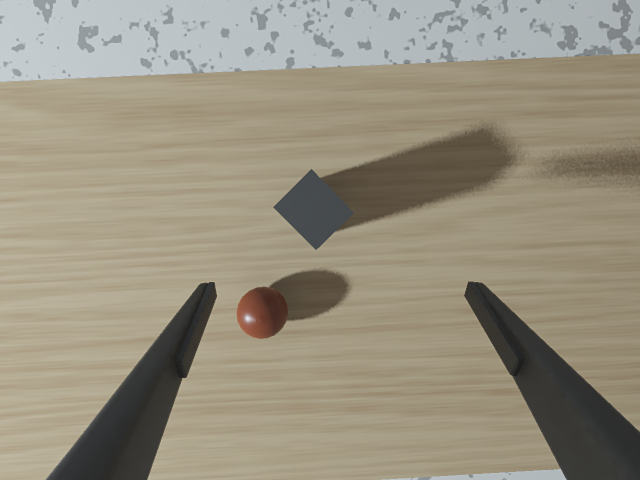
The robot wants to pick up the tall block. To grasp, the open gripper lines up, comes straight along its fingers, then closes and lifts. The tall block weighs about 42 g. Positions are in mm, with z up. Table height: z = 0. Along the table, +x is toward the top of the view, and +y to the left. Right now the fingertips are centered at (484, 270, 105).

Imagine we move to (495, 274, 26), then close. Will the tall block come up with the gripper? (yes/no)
no
